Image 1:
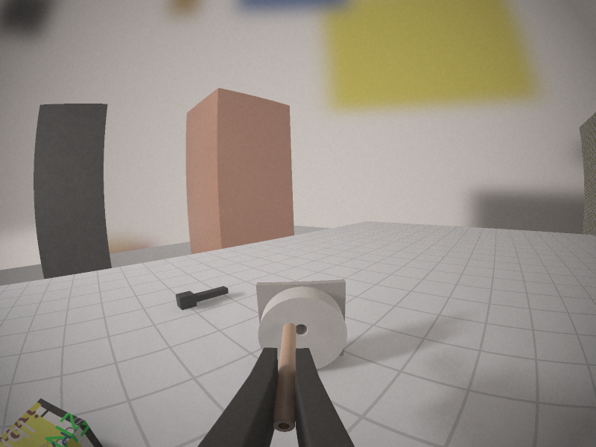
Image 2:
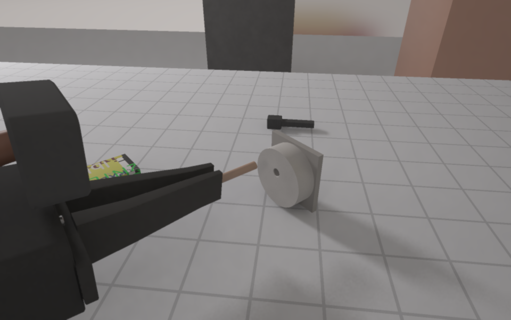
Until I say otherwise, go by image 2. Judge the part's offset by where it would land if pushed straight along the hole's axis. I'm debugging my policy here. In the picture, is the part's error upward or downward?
Upward
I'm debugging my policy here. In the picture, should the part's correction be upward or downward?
Downward
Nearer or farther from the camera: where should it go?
farther
